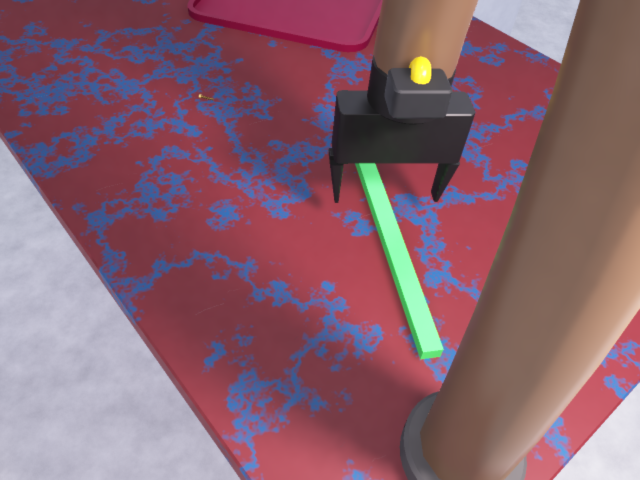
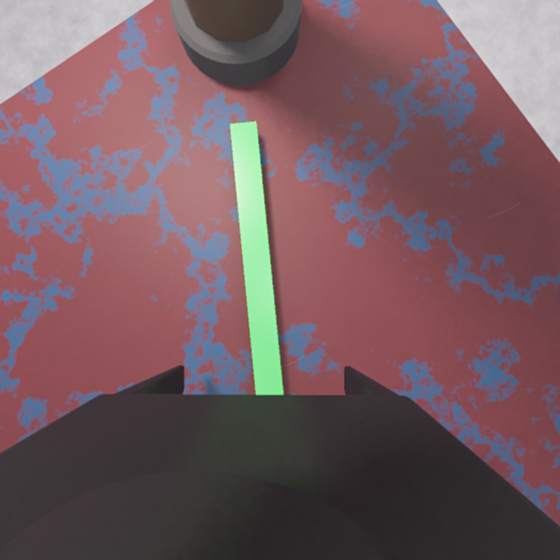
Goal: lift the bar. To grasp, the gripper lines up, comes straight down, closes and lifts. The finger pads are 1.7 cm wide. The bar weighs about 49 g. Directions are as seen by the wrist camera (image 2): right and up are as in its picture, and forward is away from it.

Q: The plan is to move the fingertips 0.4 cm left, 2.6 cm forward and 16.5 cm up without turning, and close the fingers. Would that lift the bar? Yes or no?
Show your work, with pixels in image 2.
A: Open fingertips: (193, 133) and (328, 133)
Their height above the table: 0.4 cm
Way in: clear.
The fingers overlap it by 0.8 cm from their tips.
Width at the pads: 1.7 cm
Once gripped, the pads press on it head-on.
Weight: about 49 g
Center of mass: (261, 306), 12.2 cm horizontally from the middle of where it's gripped
The pads can hold that.
Answer: Yes

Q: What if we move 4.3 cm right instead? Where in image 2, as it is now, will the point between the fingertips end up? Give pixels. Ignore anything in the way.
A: (335, 379)

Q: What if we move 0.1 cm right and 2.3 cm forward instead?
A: (267, 365)
